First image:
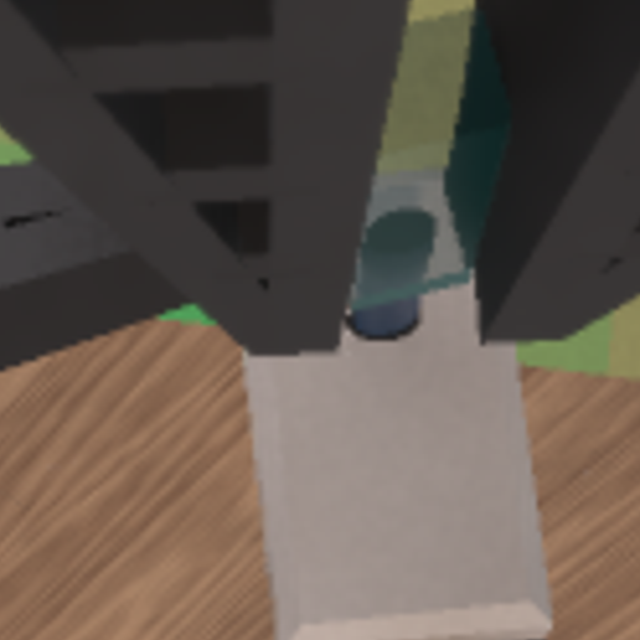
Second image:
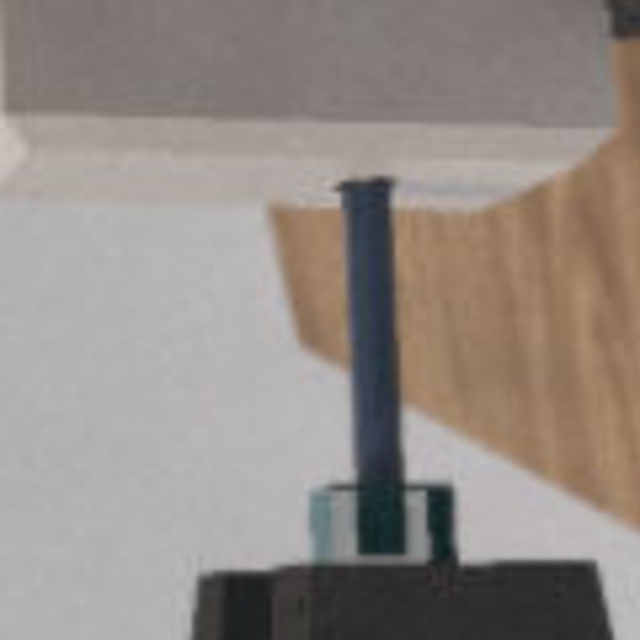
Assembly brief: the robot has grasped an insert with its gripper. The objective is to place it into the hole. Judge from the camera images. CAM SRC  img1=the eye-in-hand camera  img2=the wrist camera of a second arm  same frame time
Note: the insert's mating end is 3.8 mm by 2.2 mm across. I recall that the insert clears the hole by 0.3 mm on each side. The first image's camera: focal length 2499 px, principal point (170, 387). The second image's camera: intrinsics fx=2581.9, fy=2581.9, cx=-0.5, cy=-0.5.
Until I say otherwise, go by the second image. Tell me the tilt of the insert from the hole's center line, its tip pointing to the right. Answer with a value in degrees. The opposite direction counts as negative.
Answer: +0.1
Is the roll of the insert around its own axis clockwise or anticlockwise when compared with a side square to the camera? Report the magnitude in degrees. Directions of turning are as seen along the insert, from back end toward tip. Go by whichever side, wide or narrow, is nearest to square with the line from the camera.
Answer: Hard to tell from this view: probably between 36.0 deg clockwise and 6.0 deg clockwise. A closer look or another angle would help.
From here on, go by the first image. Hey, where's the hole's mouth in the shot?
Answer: (383, 318)
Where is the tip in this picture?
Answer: (385, 316)
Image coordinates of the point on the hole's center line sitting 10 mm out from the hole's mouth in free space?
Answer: (391, 269)
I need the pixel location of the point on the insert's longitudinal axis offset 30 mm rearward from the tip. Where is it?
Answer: (415, 143)
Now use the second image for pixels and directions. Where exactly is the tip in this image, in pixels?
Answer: (366, 189)
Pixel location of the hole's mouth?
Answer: (365, 185)
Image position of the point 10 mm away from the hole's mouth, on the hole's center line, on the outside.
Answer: (375, 404)
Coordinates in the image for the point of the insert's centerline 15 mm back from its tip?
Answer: (381, 521)
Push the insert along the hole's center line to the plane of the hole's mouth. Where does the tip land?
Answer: (366, 185)
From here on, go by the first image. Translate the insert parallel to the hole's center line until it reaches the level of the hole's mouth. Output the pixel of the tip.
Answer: (385, 316)
